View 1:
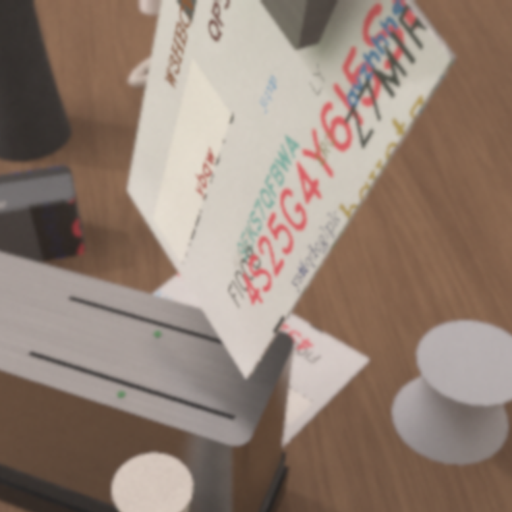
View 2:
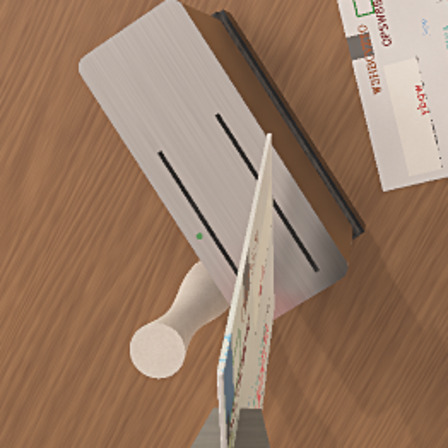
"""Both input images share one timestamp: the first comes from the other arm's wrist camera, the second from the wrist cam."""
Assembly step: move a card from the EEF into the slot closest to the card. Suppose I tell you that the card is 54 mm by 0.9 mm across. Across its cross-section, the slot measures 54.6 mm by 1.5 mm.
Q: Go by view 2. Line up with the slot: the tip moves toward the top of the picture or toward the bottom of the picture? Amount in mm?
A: 6.2 mm up
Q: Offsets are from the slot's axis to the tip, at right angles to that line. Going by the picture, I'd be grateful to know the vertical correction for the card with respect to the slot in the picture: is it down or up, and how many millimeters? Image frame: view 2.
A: Up, 6.2 mm
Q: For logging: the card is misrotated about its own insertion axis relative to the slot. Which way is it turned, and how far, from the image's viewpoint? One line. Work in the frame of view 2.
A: clockwise 34 degrees
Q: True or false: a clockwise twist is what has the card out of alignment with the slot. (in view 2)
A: True
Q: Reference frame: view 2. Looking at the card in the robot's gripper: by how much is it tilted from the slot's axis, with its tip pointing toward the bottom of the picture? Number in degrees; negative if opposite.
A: -20
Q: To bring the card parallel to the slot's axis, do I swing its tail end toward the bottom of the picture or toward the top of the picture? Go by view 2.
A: up
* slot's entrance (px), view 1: (163, 325)
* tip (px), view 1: (186, 281)
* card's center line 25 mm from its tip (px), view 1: (211, 212)
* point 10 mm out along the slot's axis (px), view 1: (160, 295)
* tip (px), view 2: (271, 225)
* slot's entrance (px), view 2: (267, 193)
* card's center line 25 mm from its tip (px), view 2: (262, 280)
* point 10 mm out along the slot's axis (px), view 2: (261, 198)
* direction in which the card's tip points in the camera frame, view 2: [0.02, -0.42, 0.91]
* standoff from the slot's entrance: 17.0 mm
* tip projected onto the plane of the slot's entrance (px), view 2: (279, 214)
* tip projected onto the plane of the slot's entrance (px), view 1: (189, 333)
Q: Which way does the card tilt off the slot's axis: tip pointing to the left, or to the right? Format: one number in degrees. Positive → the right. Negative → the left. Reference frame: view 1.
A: -13
